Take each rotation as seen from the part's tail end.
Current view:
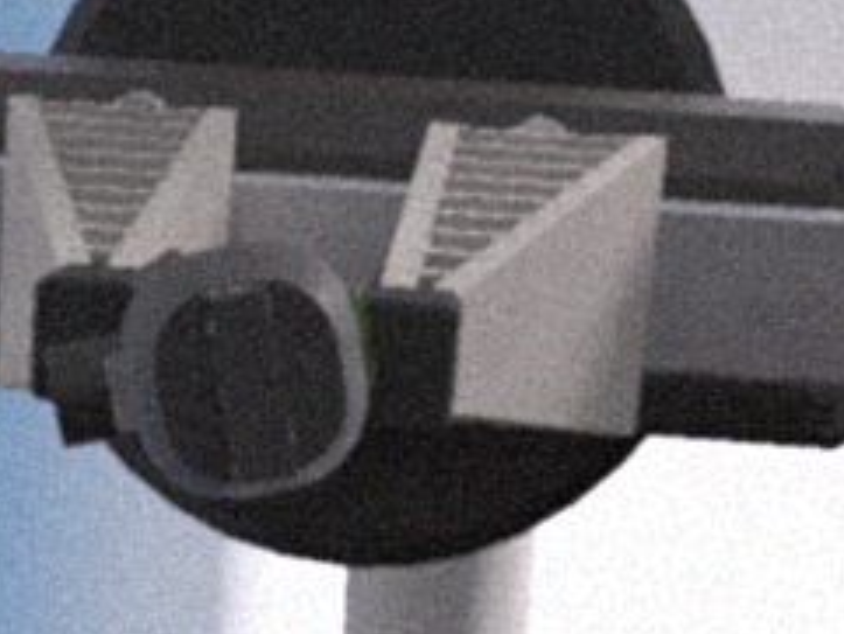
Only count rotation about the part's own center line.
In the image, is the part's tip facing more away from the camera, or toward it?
Toward

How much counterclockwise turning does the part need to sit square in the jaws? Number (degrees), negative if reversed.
15

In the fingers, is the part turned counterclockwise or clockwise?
Clockwise
